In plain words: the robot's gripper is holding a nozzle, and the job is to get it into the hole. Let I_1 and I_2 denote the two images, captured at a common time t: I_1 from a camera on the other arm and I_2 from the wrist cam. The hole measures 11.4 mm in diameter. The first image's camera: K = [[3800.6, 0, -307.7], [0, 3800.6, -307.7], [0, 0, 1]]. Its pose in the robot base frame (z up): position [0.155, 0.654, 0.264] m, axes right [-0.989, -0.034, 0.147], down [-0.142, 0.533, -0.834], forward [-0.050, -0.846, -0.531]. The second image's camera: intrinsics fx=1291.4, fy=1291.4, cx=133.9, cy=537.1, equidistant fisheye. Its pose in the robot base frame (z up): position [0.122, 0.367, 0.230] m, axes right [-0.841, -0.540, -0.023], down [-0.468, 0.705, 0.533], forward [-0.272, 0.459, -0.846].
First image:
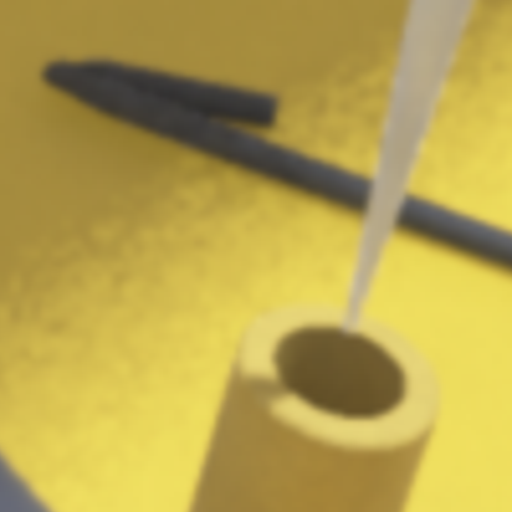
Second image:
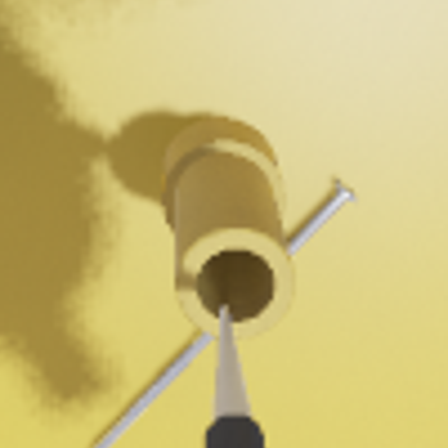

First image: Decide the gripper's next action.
It's lined up and straight, so guide it straight in.
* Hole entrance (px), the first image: (339, 371)
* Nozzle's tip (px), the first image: (348, 329)
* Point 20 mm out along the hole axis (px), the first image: (399, 186)
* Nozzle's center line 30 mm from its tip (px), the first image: (432, 35)
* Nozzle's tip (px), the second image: (224, 308)
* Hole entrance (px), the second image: (235, 285)
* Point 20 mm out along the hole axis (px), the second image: (243, 341)
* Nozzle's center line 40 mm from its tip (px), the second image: (233, 438)
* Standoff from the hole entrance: 6 mm
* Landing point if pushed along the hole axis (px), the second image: (222, 292)
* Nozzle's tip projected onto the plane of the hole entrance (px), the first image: (330, 385)
